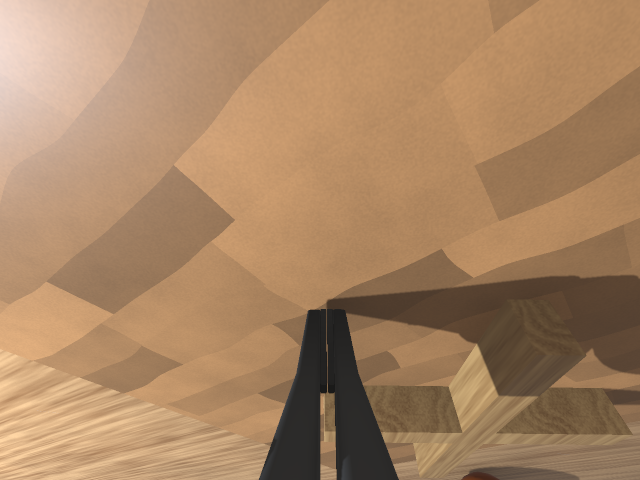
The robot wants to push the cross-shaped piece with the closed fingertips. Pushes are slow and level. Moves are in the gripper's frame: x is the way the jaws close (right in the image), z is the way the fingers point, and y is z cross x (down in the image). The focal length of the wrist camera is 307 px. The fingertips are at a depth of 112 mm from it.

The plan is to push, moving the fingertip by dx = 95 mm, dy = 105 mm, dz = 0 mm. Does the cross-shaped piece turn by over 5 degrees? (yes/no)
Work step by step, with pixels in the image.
The push goes from [326, 313] to [490, 418].
In the image, it goes mostly right.
The center of mass is at [465, 414]. Projected to the push's height, it's at [461, 401].
The push's line passes through the center of mass.
Pushing right, through the center of mass, slides it with almost no turn.
Answer: no
